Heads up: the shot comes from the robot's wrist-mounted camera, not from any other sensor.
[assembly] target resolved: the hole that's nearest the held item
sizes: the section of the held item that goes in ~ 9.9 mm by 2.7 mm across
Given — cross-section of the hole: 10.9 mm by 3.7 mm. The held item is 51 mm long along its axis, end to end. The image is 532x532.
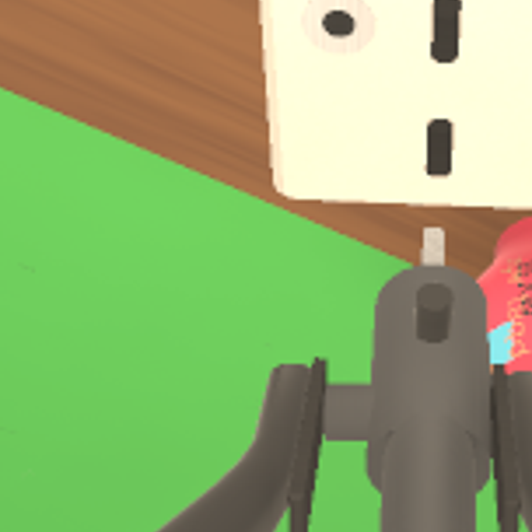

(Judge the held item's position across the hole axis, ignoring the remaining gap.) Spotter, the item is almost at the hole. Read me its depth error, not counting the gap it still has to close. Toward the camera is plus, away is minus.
+1 mm
